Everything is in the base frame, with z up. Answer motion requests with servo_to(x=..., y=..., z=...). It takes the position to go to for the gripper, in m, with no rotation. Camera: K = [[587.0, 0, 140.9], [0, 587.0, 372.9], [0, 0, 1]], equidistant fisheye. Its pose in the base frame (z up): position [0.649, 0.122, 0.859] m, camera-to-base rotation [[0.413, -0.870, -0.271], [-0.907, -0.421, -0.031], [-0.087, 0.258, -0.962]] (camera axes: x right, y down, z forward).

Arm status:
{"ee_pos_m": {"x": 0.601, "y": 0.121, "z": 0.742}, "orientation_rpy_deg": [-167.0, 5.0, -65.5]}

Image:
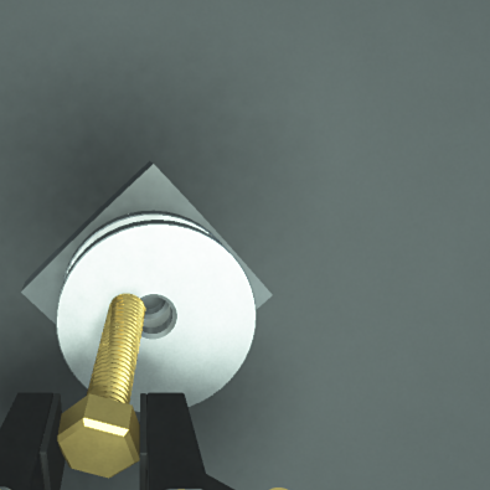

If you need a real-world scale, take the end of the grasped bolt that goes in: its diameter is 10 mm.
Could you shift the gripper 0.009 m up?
servo_to(x=0.601, y=0.121, z=0.751)
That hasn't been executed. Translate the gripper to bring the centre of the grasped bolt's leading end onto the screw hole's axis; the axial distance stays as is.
servo_to(x=0.601, y=0.113, z=0.740)
